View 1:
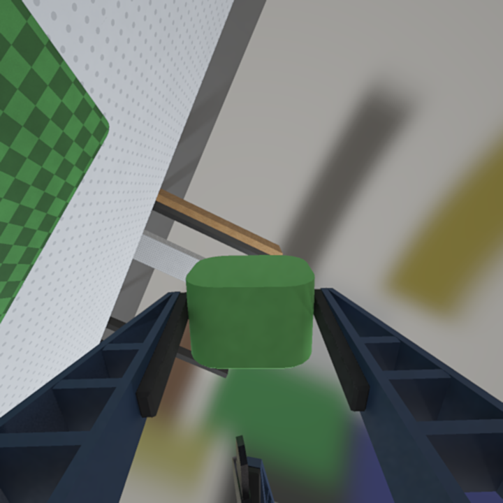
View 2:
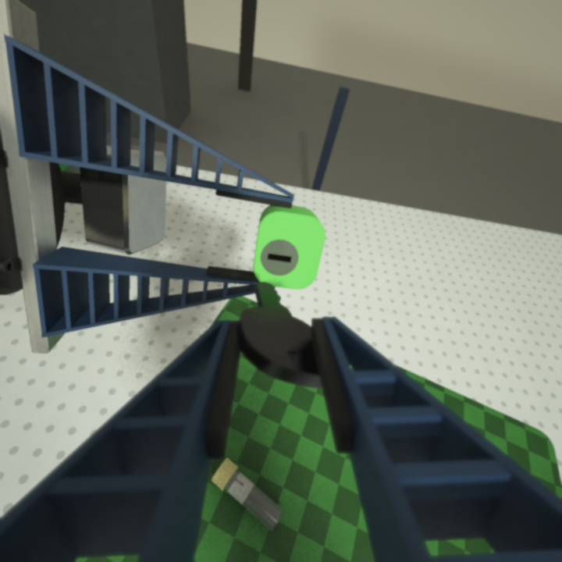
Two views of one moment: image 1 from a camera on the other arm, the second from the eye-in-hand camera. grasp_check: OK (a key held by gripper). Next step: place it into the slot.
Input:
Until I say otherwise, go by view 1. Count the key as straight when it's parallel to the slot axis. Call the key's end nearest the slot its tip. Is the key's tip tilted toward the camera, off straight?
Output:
Yes.
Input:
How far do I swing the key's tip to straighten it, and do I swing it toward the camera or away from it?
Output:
9°, away from the camera
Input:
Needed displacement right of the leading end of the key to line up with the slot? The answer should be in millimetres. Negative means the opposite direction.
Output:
1.2
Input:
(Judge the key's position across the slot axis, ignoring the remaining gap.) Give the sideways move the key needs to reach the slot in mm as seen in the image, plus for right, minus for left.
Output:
+1.2 mm
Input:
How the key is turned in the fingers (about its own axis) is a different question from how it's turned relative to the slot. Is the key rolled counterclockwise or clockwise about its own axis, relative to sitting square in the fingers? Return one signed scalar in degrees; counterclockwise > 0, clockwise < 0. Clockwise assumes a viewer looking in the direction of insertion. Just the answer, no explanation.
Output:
-26
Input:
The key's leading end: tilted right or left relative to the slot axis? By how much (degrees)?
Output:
1 degree left
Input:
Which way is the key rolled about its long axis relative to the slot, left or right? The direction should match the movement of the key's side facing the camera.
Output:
right
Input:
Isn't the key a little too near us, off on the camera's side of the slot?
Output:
Yes
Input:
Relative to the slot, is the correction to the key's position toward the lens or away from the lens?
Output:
Away from the lens
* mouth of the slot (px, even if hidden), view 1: (241, 344)
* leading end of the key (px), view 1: (240, 440)
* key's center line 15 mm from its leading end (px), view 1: (242, 474)
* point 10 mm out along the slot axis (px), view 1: (242, 378)
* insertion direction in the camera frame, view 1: [-0.02, -0.97, -0.24]
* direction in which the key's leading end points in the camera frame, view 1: [-0.02, -0.92, -0.39]
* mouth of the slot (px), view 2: (279, 257)
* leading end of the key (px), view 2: (266, 285)
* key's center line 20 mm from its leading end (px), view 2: (279, 320)
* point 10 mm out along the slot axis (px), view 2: (280, 267)
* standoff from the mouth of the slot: 25.2 mm
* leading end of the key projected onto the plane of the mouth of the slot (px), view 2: (267, 258)
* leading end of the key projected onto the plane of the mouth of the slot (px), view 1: (237, 355)
